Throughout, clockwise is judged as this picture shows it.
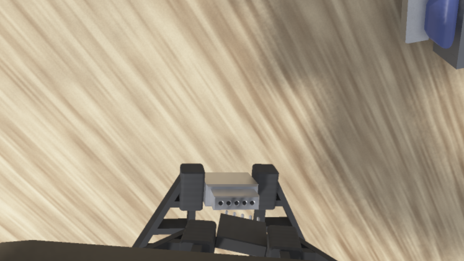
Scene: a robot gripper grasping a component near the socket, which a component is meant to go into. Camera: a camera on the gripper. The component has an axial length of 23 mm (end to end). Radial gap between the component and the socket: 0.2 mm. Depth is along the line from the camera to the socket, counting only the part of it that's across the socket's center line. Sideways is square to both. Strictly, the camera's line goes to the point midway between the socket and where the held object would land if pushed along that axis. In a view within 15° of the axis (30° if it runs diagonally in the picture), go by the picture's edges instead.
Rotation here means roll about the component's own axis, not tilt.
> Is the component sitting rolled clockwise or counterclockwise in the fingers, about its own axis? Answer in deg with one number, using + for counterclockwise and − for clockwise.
-8
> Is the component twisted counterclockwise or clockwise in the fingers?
Clockwise
